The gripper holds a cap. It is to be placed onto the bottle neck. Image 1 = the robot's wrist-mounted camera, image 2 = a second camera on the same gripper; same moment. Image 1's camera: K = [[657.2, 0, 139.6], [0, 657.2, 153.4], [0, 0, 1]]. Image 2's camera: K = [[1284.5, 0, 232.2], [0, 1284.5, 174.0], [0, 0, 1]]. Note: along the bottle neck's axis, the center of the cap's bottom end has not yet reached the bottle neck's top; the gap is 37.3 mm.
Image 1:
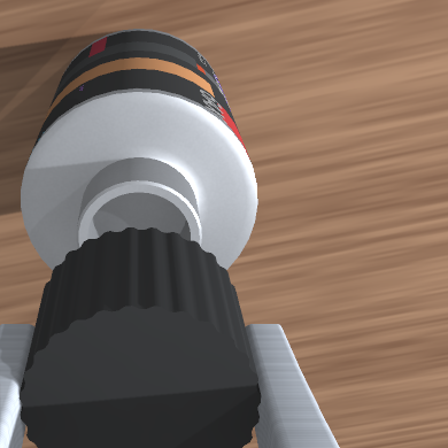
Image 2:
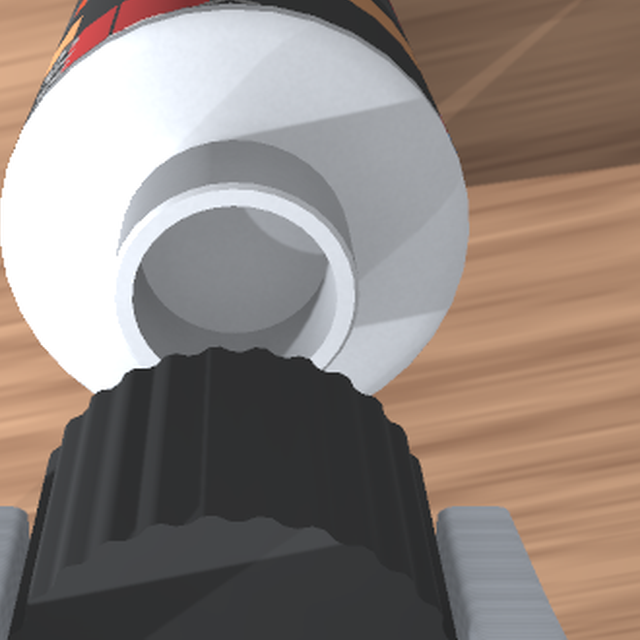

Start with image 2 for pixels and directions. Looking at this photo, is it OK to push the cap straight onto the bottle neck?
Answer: Not yet. Move the cap 4 mm closer to the camera. Then push it straight on.
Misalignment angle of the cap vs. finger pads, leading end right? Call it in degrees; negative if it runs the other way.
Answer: 0
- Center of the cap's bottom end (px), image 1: (139, 315)
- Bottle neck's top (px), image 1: (139, 239)
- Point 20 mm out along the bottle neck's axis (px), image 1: (138, 284)
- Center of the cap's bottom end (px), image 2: (233, 512)
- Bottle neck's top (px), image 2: (234, 299)
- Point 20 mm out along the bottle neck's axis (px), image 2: (235, 383)
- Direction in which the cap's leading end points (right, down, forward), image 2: [0.01, -0.40, 0.92]
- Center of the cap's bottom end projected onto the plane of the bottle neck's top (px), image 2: (233, 329)
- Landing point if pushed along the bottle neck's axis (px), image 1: (139, 223)
